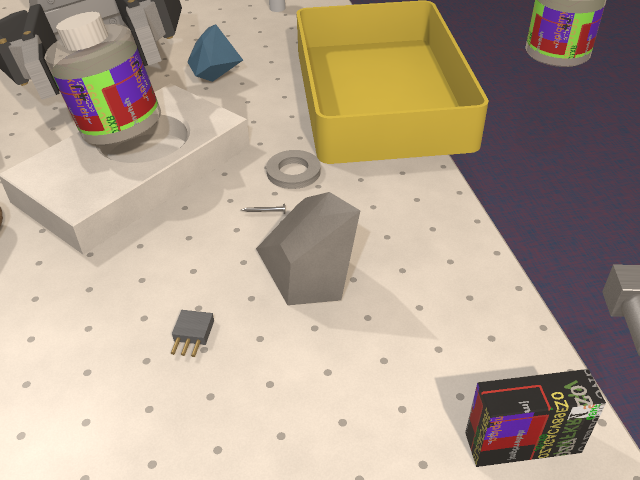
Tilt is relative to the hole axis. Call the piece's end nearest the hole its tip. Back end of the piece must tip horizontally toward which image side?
Right

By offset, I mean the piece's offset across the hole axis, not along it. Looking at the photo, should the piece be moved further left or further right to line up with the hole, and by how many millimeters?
Further right, 10.6 mm

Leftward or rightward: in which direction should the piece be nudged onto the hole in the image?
Rightward

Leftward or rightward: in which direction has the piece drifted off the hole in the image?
Leftward

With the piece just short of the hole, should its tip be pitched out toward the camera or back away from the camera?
Back away from the camera

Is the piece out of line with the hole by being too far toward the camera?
No

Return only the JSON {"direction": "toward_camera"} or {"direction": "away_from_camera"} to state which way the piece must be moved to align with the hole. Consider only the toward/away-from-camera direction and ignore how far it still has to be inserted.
{"direction": "toward_camera"}

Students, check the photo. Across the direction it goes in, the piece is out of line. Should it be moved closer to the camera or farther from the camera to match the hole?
Closer
